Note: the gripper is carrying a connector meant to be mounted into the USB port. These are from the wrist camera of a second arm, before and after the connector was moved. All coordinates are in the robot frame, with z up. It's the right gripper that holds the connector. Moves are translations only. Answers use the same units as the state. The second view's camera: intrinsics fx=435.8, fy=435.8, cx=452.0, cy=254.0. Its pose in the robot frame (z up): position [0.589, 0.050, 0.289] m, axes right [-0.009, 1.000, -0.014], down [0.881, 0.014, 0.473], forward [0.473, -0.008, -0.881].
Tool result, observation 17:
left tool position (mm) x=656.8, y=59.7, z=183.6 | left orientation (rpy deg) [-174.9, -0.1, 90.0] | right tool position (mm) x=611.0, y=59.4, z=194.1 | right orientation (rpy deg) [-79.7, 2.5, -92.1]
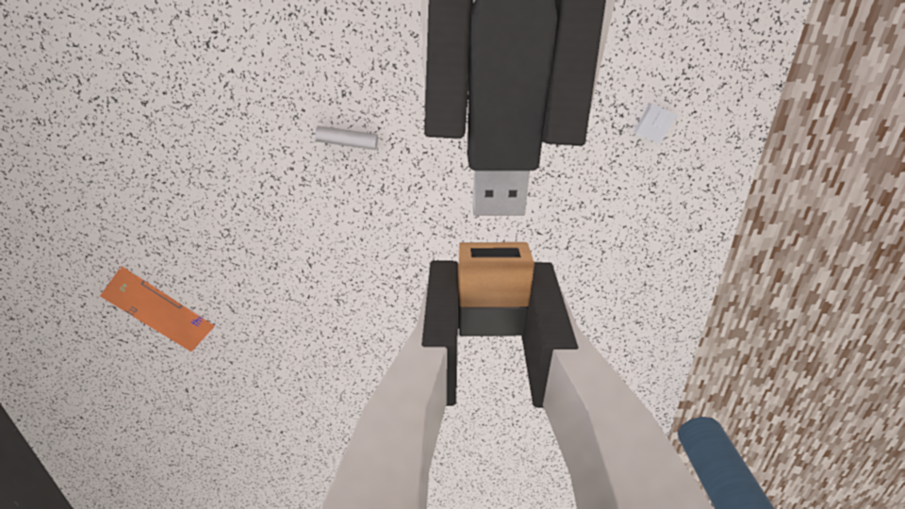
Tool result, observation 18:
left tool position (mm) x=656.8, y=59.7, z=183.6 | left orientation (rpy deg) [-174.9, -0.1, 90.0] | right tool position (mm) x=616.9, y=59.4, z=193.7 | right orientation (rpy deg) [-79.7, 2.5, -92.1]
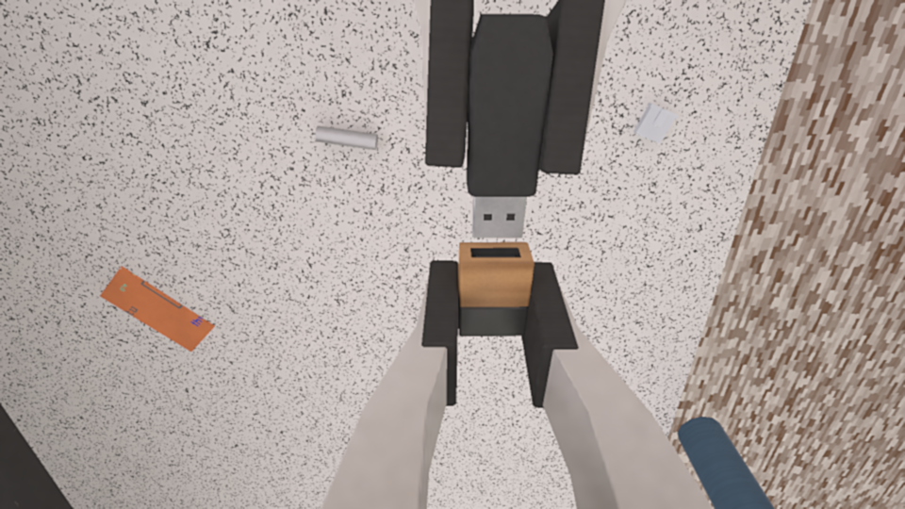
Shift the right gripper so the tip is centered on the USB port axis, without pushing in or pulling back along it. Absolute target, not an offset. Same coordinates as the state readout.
x=616.9, y=59.4, z=193.8
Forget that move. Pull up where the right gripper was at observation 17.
x=611.0, y=59.4, z=194.1
